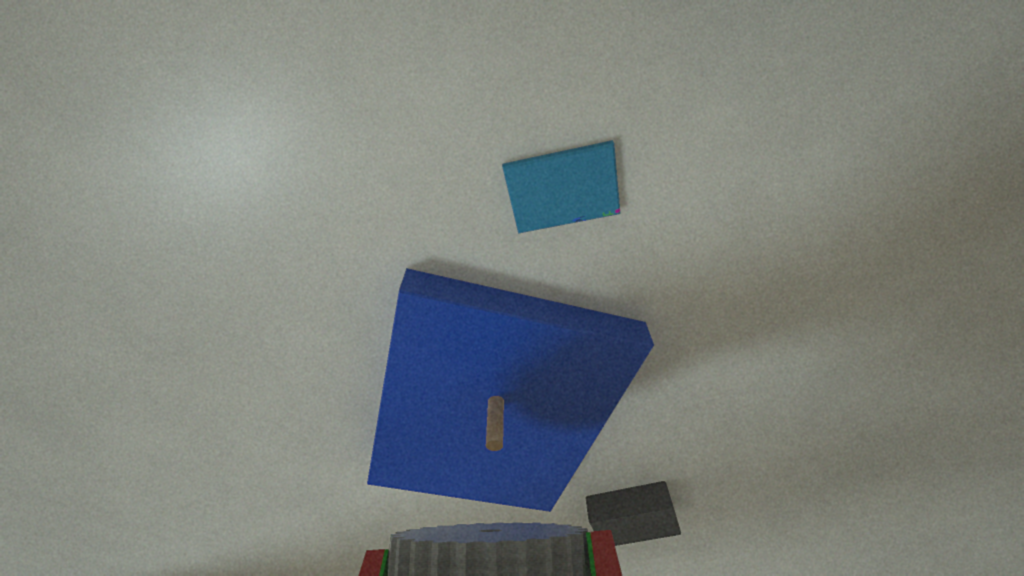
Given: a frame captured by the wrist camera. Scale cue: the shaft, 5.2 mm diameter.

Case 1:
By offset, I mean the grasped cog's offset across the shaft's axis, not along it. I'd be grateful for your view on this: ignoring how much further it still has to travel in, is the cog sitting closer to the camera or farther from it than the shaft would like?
closer
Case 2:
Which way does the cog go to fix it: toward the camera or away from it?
Away from the camera, 1.0 mm.
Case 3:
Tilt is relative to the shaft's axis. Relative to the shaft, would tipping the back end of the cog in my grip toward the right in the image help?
No
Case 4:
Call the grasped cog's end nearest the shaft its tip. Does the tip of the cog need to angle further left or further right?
Further right
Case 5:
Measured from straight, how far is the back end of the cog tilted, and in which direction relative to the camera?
31°, away from the camera
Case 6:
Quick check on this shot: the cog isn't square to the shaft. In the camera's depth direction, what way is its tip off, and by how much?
Toward the camera, 31°
